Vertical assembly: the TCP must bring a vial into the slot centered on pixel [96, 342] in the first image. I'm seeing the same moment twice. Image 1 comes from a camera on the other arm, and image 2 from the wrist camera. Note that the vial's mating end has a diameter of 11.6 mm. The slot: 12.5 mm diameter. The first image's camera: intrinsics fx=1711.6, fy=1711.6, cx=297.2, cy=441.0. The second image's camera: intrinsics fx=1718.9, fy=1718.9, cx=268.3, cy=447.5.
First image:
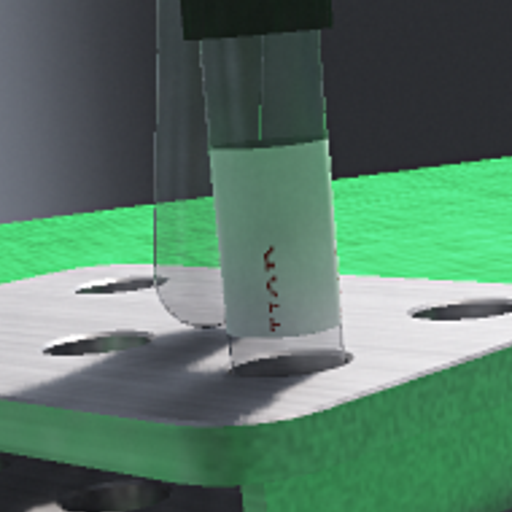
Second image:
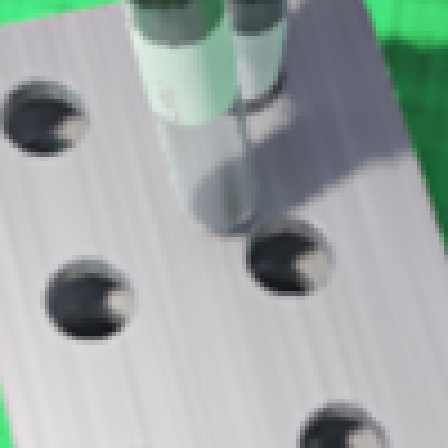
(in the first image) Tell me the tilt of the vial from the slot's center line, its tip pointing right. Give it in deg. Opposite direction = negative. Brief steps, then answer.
Tip at (204, 326)
10 mm back along its center line: (206, 237)
If it were straight, that would be at (195, 238)
The difference has a component of 11.2 px right
At about 8.99 px/mm, that's 11.2 / 8.99 = 1.2 mm
Its top leans asin(1.2 / 10) = 7° that way, so its tip points left
Answer: -7
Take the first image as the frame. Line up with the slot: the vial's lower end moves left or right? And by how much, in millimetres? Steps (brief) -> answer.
Tip at (204, 326), slot at (96, 342)
Gap along the axis ≈ 0.8 mm
Pushed straight in, it lands at (204, 334)
Its miss has a component of 108.2 px right
Scale that way ≈ 8.89 px/mm
Offset = 108.2 / 8.89 = 12.2 mm
Answer: 12.2 mm left
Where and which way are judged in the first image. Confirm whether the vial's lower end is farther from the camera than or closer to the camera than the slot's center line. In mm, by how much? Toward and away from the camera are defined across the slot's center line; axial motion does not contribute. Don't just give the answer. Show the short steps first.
The first image: tip at (204, 326), slot at (96, 342)
The second image: tip at (220, 207), slot at (289, 255)
Let g be the gap along the axis, d the offset away from the first image's camera, and s the offset to the right in the first image
s ≈ 12.2 mm
In the first image it looks 0.5 mm out along the axis: 0.98 g + 0.18 d - 0.01 s = 0.5
In the second image it looks 4.8 mm out along the axis: 0.39 g - 0.89 d + 0.25 s = 4.8
Solving: g = 0.9 mm, d = -1.6 mm
Answer: 1.6 mm closer
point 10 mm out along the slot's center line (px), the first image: (86, 254)
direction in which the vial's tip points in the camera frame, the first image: [-0.03, 0.98, 0.19]
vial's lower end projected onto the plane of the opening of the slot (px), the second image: (220, 209)
